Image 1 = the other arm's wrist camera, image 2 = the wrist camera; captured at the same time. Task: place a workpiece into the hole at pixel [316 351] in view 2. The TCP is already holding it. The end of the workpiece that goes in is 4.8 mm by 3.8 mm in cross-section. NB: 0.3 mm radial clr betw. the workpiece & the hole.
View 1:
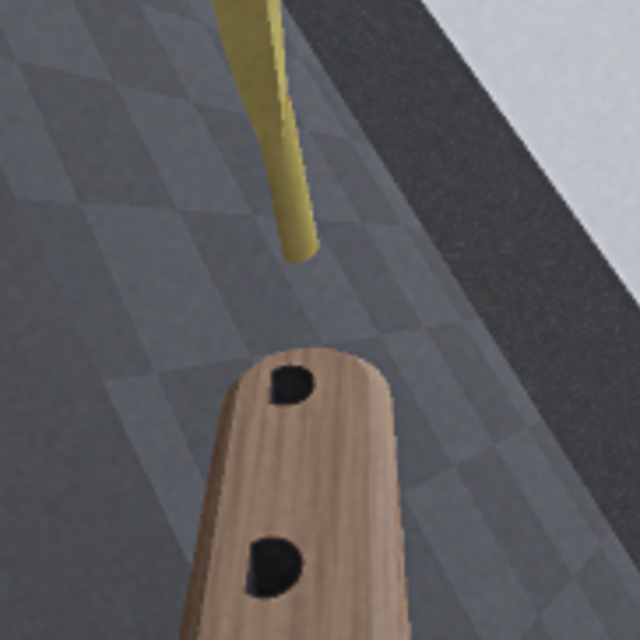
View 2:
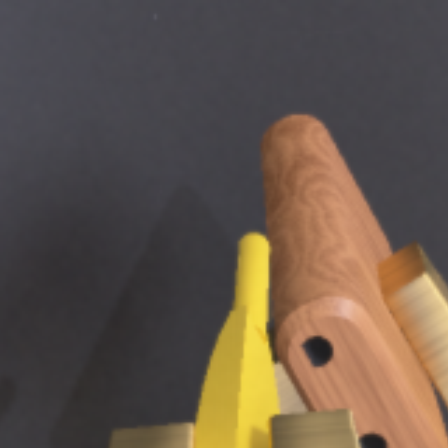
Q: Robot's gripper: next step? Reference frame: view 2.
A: Swing the workpiece's tail end 5° to the right, pivoting on its tip. Shift the workpiece 8 mm to the right and 19 mm away from the viewer. Then slide it straight in.
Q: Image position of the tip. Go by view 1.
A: (297, 250)
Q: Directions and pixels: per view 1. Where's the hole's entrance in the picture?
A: (287, 385)
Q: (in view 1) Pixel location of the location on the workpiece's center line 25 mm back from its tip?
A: (257, 47)
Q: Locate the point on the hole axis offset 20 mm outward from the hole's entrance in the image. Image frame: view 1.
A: (267, 197)
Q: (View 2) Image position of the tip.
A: (254, 247)
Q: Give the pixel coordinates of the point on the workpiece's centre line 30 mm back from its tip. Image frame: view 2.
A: (242, 415)
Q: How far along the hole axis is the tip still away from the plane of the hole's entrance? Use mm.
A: 0 mm
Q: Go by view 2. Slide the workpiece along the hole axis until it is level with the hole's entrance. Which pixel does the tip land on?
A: (254, 245)
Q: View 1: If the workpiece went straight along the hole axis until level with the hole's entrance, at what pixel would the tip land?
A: (297, 252)
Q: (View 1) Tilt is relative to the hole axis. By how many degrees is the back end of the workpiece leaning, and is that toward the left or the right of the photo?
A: 5°, toward the left.
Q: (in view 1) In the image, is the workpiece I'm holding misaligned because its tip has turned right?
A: Yes
